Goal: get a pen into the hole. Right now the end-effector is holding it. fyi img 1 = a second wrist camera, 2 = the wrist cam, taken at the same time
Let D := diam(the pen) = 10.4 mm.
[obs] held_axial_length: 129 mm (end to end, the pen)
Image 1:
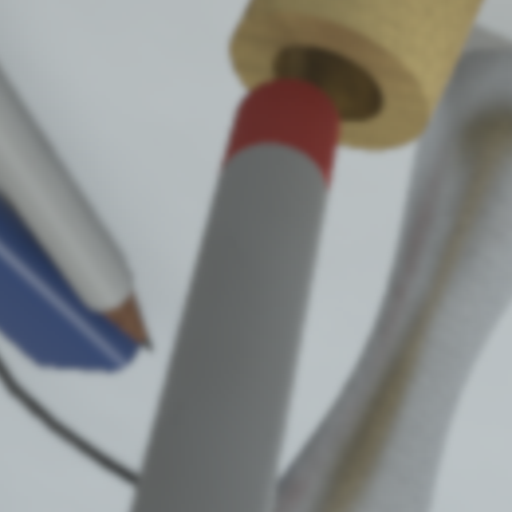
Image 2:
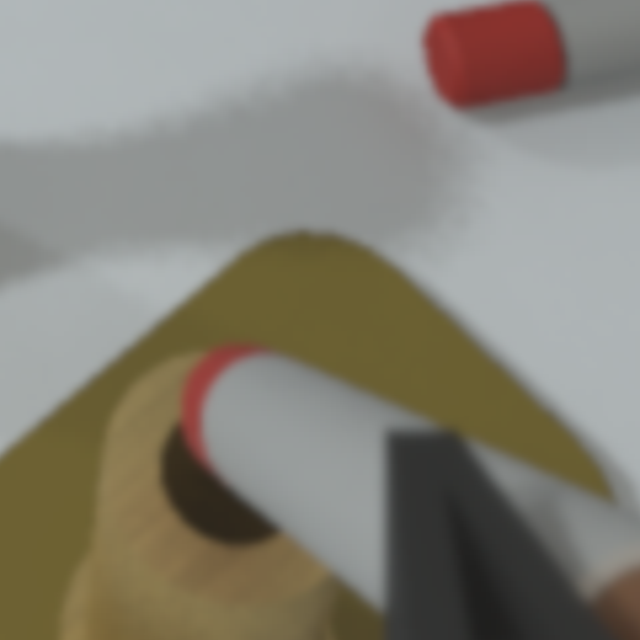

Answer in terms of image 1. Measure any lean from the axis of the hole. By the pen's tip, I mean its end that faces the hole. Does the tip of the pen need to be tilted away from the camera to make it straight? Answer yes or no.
no

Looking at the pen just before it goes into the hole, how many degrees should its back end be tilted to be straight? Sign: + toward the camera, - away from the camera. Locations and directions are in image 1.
-30.5°

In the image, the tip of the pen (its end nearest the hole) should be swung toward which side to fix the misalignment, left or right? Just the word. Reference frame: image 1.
right

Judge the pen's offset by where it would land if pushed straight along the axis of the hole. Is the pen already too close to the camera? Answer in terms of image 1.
No

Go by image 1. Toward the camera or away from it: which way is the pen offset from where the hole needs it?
Away

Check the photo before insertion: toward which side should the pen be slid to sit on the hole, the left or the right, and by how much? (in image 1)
The right, 2 mm

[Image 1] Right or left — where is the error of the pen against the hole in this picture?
Left

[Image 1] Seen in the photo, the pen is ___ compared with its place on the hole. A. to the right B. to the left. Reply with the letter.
B
